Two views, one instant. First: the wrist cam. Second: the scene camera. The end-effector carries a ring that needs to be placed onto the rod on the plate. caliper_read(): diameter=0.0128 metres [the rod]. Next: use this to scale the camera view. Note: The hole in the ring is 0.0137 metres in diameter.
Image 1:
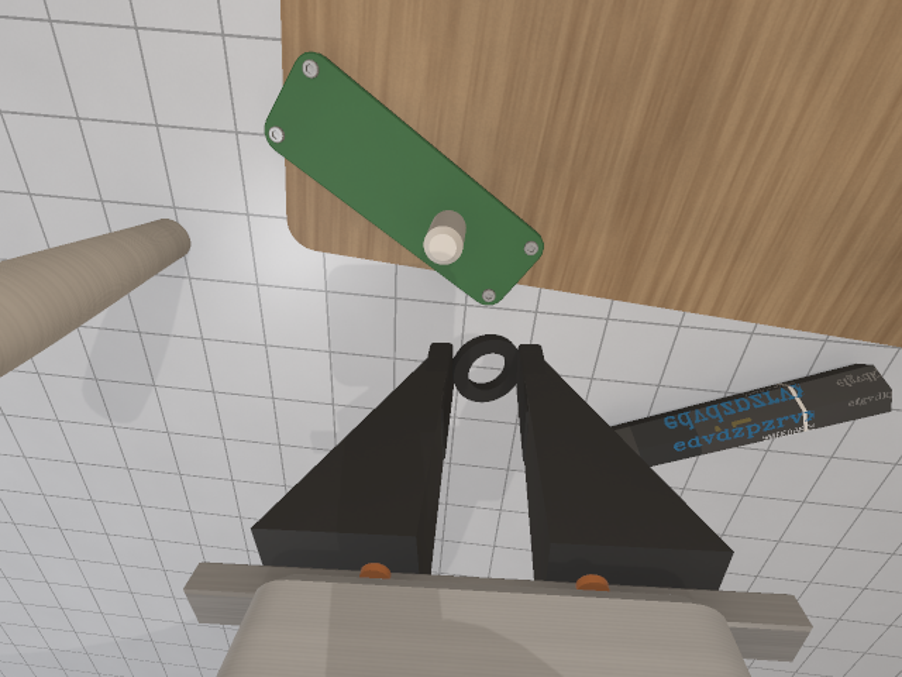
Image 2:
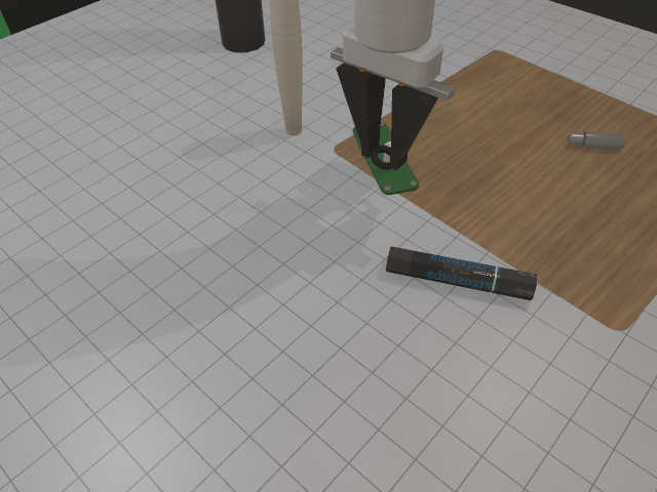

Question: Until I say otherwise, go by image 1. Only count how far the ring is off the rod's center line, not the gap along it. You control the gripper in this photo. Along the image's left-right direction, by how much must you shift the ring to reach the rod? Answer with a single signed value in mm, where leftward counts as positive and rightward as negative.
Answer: +18 mm
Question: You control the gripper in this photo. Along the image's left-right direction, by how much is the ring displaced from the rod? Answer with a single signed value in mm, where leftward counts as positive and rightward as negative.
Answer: -18 mm
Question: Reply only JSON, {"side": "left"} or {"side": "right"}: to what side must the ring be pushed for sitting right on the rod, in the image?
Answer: {"side": "left"}
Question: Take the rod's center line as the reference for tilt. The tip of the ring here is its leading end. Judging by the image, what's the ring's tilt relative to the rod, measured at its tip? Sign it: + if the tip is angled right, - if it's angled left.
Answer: -19°
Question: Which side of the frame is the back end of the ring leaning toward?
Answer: Right
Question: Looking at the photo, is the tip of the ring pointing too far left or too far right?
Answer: It's pointing too far left.
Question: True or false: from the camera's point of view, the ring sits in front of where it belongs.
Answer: False
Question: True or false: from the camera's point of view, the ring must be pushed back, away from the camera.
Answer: False
